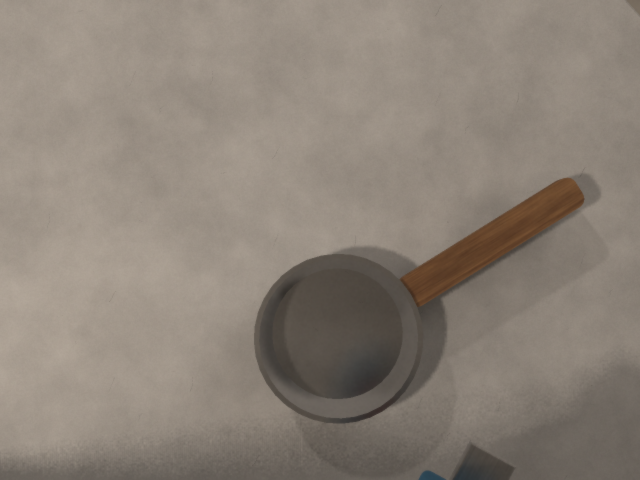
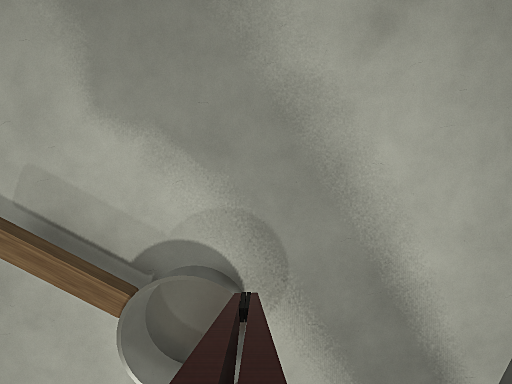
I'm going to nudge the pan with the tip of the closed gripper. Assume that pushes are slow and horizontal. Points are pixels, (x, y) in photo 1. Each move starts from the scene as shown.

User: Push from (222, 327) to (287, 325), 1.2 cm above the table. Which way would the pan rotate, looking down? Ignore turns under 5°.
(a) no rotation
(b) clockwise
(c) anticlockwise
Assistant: a

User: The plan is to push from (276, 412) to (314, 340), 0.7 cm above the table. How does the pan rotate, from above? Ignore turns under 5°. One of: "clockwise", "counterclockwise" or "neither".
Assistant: clockwise

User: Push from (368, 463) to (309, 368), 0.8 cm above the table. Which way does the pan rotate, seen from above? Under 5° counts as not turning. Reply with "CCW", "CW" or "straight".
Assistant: CW

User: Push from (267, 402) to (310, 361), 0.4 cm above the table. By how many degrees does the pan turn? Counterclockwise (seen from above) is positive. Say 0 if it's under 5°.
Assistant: 0

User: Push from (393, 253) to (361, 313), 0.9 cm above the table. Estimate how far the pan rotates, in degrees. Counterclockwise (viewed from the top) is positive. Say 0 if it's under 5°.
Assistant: 0

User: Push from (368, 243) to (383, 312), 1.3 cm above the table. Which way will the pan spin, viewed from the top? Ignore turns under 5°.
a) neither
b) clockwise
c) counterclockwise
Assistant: b

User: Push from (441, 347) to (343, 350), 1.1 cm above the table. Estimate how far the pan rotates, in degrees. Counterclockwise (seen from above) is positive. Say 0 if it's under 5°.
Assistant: -37

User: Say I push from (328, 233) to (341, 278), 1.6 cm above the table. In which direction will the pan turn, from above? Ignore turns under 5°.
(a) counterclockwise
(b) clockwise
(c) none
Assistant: c

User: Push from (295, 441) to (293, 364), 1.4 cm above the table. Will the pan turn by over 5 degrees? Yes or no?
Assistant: Yes

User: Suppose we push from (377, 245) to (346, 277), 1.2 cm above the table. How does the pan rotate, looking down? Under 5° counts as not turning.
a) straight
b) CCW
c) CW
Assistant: b

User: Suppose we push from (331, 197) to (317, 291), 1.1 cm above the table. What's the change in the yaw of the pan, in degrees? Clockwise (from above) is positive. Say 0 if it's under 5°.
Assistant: -22

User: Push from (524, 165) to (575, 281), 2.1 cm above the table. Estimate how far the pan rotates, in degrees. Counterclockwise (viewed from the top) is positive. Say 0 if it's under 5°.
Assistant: -27
